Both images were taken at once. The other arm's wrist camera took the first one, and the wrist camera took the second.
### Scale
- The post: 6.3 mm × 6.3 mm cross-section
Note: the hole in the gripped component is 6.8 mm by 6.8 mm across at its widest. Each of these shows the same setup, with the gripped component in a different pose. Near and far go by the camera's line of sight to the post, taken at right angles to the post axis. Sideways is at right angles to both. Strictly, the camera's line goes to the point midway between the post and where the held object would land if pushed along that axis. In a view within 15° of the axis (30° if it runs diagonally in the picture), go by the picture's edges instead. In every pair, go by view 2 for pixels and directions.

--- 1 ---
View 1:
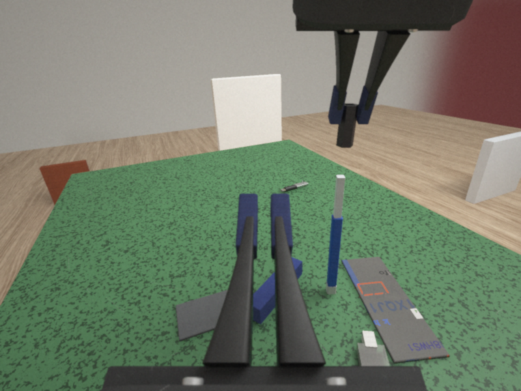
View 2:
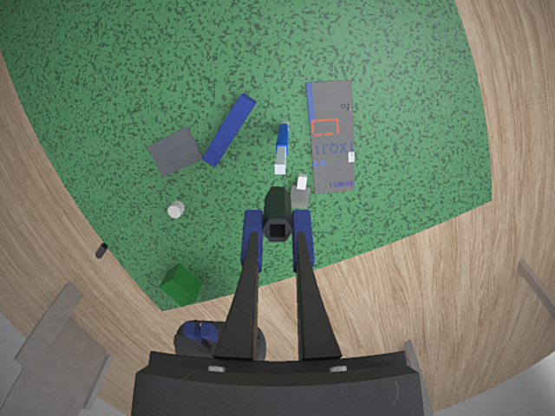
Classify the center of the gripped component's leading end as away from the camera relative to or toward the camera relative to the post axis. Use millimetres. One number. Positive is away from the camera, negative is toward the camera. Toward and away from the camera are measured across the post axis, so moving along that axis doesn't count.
4.4

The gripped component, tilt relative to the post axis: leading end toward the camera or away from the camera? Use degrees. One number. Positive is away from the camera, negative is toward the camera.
0

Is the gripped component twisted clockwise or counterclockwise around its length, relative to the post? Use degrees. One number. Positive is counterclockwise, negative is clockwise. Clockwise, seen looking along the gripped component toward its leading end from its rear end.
-1

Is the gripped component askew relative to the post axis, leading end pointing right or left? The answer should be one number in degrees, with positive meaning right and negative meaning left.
-2

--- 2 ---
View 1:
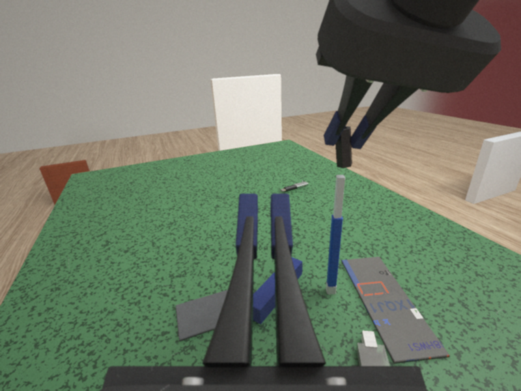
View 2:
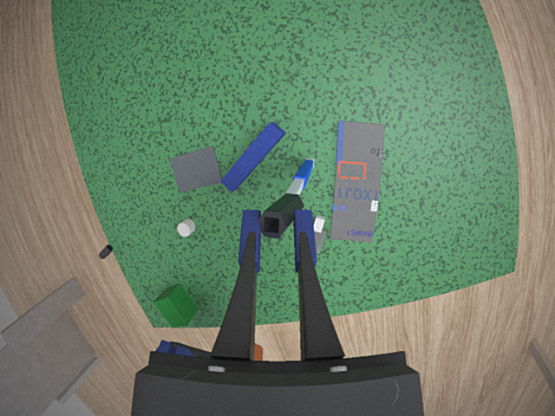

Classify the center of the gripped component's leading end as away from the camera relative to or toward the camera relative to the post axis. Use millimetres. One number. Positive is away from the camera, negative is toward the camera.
-1.2

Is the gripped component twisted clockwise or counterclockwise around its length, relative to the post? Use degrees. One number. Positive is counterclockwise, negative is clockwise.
5

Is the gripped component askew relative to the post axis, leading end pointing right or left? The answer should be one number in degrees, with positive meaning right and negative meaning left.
7

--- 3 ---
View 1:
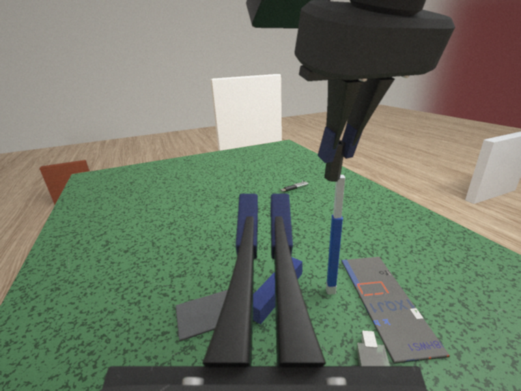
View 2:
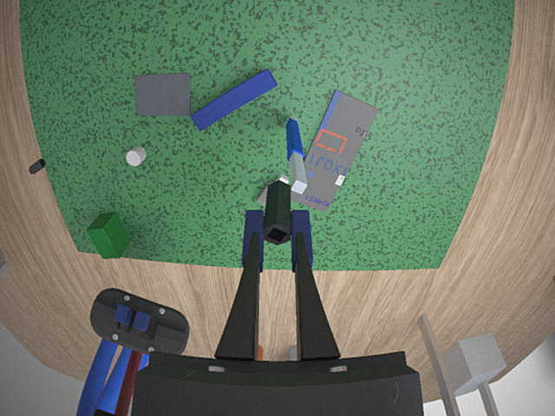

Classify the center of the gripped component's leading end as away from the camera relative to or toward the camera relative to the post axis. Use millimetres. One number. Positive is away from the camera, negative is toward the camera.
0.7

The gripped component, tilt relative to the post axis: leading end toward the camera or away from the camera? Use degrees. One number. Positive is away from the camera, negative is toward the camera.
-7

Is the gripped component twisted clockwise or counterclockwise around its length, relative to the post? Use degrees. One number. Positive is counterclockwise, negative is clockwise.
-4

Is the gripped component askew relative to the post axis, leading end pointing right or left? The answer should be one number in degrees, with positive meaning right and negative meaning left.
2

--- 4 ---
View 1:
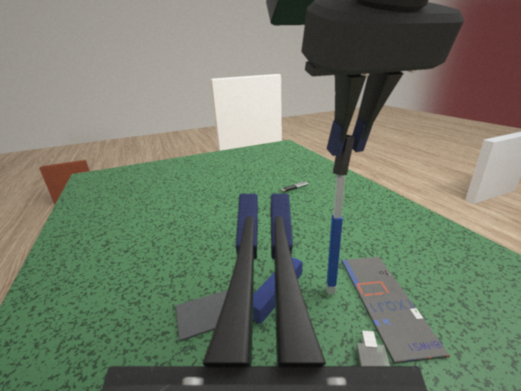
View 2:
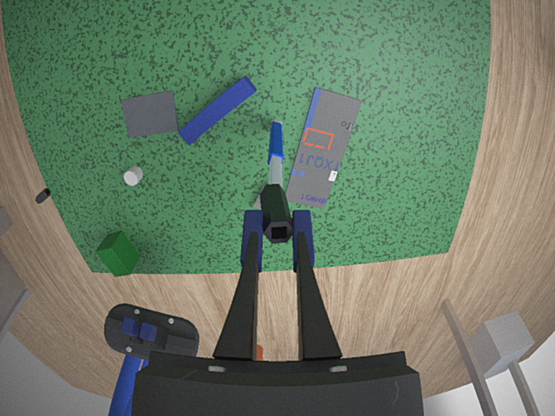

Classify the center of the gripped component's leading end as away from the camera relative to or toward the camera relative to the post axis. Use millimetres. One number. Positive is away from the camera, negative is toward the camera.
0.0

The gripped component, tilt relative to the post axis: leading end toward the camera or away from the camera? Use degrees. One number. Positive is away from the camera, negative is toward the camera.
-1

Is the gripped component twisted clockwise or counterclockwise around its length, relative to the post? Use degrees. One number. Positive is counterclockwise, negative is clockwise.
18

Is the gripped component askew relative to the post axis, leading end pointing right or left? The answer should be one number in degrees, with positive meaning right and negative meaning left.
-6

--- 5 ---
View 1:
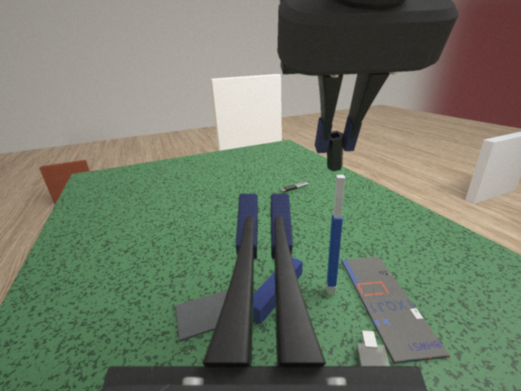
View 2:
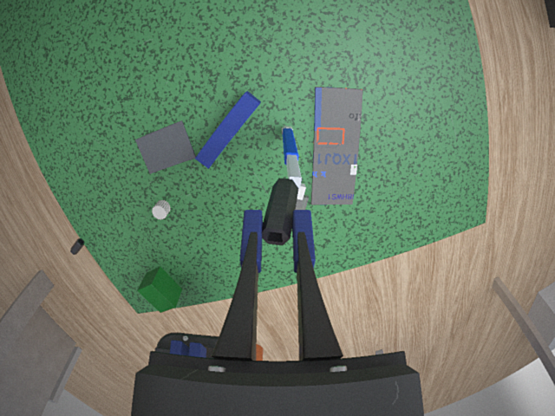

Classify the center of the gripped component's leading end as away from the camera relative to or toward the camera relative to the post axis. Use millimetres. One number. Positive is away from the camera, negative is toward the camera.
-2.0

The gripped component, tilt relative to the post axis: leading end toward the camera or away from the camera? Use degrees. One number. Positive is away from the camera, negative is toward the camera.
-18

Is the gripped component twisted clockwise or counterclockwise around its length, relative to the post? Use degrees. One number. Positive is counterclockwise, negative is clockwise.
5

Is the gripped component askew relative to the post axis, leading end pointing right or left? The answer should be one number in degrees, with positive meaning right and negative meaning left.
12

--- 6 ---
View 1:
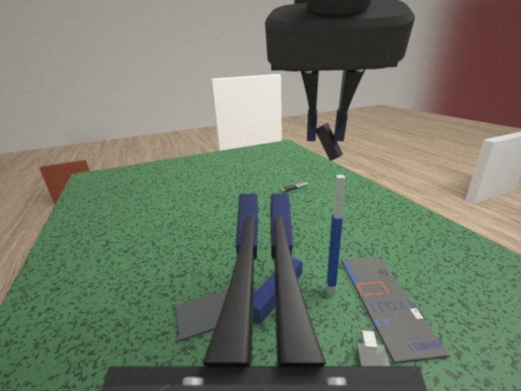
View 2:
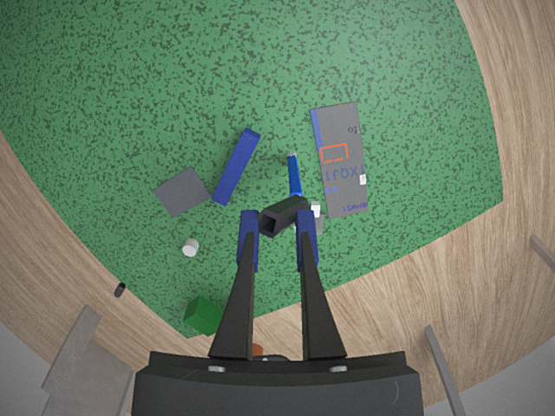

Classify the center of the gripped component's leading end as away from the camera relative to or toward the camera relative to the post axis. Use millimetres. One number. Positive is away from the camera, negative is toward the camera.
-21.6

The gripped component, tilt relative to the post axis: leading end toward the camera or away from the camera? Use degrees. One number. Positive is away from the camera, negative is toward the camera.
18

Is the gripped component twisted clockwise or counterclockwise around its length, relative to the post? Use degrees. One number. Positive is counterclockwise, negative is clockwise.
-18

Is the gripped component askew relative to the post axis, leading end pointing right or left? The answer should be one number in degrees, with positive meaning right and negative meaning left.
25
